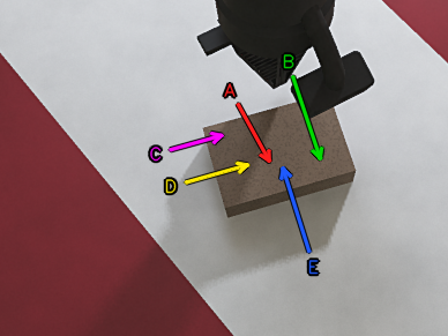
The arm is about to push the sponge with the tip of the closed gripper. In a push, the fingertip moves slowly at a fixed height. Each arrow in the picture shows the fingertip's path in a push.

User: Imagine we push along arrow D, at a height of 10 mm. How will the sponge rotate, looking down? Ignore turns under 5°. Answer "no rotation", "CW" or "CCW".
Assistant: no rotation
